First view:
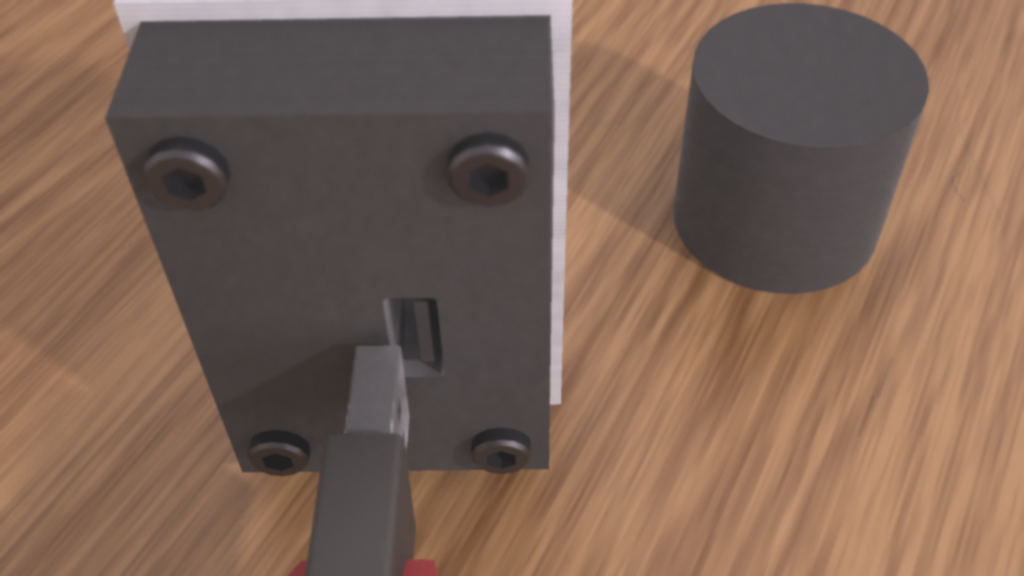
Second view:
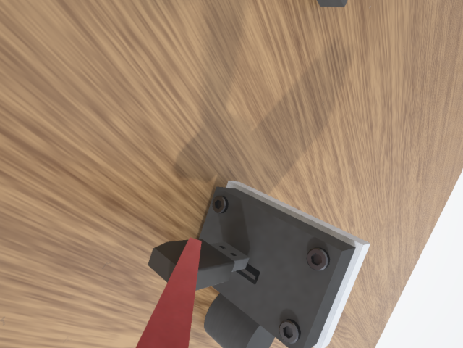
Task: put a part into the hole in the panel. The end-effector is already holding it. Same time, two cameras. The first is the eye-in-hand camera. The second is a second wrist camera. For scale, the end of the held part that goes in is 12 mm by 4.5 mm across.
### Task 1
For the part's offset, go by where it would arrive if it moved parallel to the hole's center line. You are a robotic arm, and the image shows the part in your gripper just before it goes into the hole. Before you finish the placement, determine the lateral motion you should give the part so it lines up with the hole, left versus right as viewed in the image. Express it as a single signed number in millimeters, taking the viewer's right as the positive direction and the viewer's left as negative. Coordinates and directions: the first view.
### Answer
+2.8 mm
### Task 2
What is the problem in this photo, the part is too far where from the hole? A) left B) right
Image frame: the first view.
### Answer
A
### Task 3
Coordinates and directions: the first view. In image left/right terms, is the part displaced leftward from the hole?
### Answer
Yes
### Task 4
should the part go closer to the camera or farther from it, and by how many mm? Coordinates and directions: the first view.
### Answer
closer to the camera, 5.1 mm
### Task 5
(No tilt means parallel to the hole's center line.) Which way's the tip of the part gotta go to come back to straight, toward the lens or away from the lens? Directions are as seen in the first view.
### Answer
Toward
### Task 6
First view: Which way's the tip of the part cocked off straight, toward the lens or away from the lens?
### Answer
Away
